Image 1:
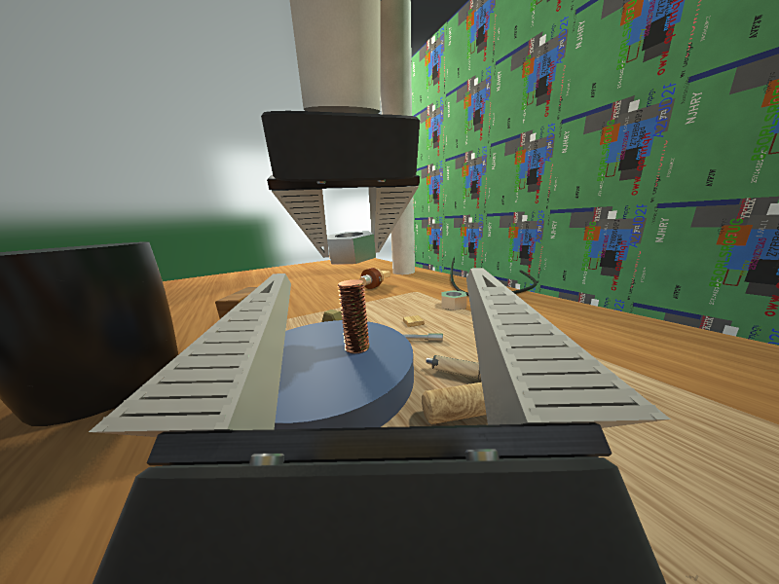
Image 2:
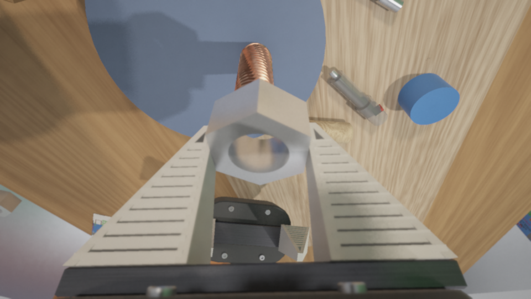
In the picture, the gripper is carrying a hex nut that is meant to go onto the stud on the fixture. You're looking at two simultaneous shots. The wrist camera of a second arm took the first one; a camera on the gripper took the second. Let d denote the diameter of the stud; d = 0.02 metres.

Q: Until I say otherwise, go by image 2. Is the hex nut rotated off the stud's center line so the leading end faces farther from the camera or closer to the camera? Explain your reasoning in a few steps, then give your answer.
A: Leading end at (261, 120)
10 mm back along its center line: (259, 140)
If it were straight, that would be at (260, 138)
The difference has a component of 2.0 px farther from the camera
At about 2.15 px/mm, that's 2.0 / 2.15 = 0.9 mm
Its back end leans asin(0.9 / 10) = 5° that way, so its leading end points closer to the camera
Answer: closer

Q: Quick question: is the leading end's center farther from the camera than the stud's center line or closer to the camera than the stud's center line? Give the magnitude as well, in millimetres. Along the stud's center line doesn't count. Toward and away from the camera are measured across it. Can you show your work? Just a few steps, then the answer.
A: Image 2: leading end at (261, 120), stud at (253, 107)
Image 1: leading end at (352, 258), stud at (350, 282)
Let g be the gap along the axis, d the offset away from image 2's camera, and s the offset to the right in image 2
s ≈ 3.2 mm
In image 2 it looks 5.1 mm out along the axis: 0.55 g + 0.84 d - 0.02 s = 5.1
In image 1 it looks 17.9 mm out along the axis: 0.97 g - 0.23 d + 0.01 s = 17.9
Solving: g = 17.2 mm, d = -5.1 mm
Answer: 5.1 mm closer

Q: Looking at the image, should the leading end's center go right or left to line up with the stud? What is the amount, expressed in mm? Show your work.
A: Leading end at (261, 120), stud at (253, 107)
Gap along the axis ≈ 17.1 mm
Pushed straight on, it lands at (261, 97)
Its miss has a component of 7.1 px right
Scale that way ≈ 2.25 px/mm
Offset = 7.1 / 2.25 = 3.2 mm
Answer: 3.2 mm left

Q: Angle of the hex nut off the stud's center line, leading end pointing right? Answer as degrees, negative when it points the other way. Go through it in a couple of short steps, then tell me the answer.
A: Leading end at (261, 120)
10 mm back along its center line: (259, 140)
If it were straight, that would be at (260, 138)
The difference has a component of 1.1 px left
At about 2.85 px/mm, that's 1.1 / 2.85 = 0.4 mm
Its back end leans asin(0.4 / 10) = 2° that way, so its leading end points right
Answer: 2
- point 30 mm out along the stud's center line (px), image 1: (346, 241)
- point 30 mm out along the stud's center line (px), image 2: (251, 154)
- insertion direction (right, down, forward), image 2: [-0.01, -0.69, 0.72]
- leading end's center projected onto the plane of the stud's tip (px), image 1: (354, 280)
